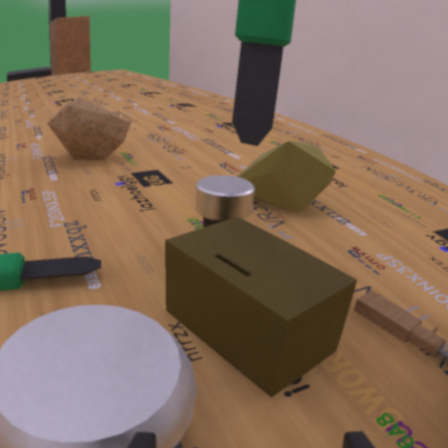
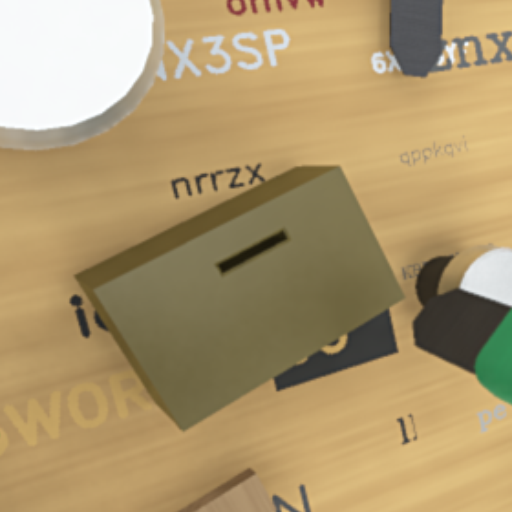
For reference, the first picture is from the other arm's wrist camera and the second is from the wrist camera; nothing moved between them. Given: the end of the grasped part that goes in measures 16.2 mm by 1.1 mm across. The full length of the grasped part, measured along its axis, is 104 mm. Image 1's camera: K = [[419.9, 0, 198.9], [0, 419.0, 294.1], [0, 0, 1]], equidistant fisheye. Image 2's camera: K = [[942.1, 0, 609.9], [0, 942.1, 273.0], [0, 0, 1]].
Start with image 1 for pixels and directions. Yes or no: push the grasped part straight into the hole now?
No. Tilt the grasped part's rear end 3 deg to the left and 3 deg nearer to the camera, pivoting on its tip. Turn it 23 deg clockwise, as seen from its rear end. Shift the grasped part 2.4 mm to the left and 29.9 mm nearer to the camera. Then slide it straight in.
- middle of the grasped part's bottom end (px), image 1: (249, 144)
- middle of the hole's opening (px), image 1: (232, 263)
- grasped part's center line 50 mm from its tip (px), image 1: (265, 17)
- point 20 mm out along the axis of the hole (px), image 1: (237, 212)
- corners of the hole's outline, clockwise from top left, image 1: (214, 254), (219, 252), (252, 273), (247, 275)
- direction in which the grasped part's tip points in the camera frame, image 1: [-0.09, 0.84, 0.53]
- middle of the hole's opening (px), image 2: (254, 251)
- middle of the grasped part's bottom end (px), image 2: (421, 310)
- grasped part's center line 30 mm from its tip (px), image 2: (488, 337)
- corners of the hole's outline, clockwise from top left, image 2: (218, 264), (283, 230), (288, 239), (223, 273)
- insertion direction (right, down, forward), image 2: [-0.59, -0.09, 0.81]
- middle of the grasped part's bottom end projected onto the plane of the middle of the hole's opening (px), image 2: (362, 293)
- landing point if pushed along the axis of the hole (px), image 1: (242, 228)

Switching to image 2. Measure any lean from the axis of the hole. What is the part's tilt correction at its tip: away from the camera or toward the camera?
The tip needs 3° away from the camera.

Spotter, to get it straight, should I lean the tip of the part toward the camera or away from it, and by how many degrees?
Away from the camera, 3°
